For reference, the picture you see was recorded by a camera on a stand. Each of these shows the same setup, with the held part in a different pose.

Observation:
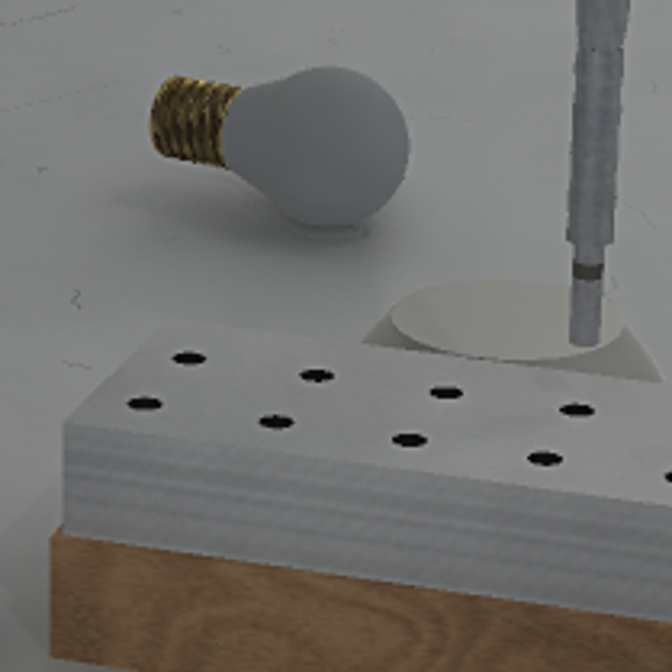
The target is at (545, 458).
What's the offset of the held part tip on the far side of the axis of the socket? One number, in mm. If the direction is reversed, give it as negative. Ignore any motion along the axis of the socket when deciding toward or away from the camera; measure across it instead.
15.2
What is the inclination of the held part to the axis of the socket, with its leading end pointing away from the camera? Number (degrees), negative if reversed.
0.0
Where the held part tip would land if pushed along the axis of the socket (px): (580, 413)
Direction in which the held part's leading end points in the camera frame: [-0.05, 0.92, 0.38]

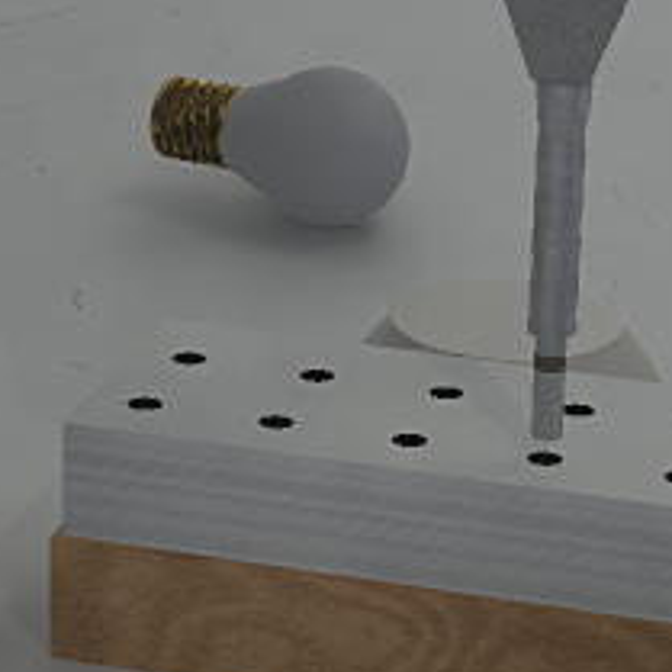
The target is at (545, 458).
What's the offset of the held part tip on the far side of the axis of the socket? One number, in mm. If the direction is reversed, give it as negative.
0.0
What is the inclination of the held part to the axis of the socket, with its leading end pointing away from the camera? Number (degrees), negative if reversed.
0.0
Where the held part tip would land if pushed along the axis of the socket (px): (545, 458)
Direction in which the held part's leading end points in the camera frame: [-0.05, 0.92, 0.38]

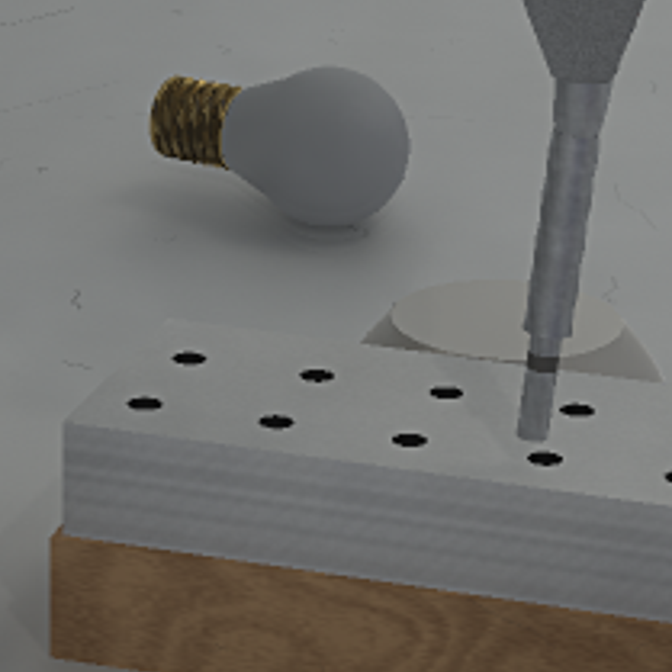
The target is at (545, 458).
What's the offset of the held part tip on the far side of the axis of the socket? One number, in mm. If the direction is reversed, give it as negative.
-1.9
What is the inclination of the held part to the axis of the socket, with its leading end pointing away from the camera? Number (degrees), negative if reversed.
-2.4
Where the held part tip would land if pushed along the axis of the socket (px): (530, 464)
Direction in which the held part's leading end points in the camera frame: [-0.14, 0.93, 0.34]

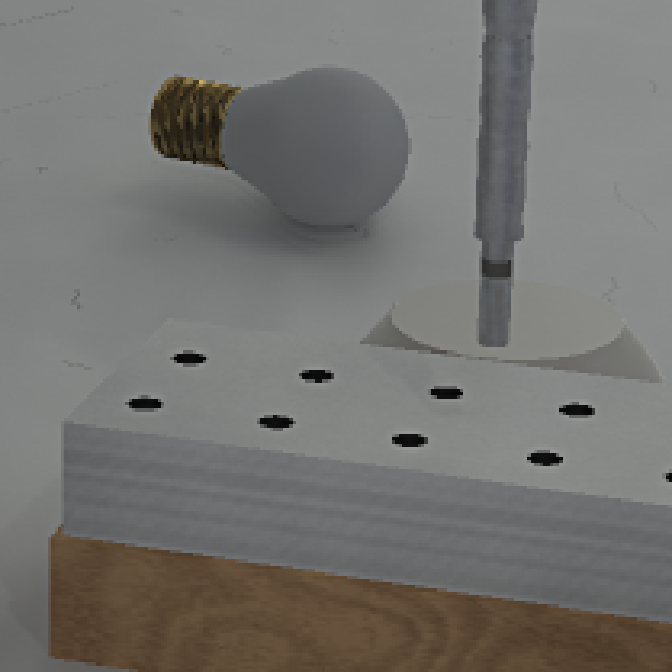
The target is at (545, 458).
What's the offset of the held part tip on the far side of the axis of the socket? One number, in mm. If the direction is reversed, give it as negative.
0.4
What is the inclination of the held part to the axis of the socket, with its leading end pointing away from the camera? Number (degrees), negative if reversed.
-0.1
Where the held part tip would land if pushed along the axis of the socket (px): (488, 454)
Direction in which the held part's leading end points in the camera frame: [-0.05, 0.92, 0.38]
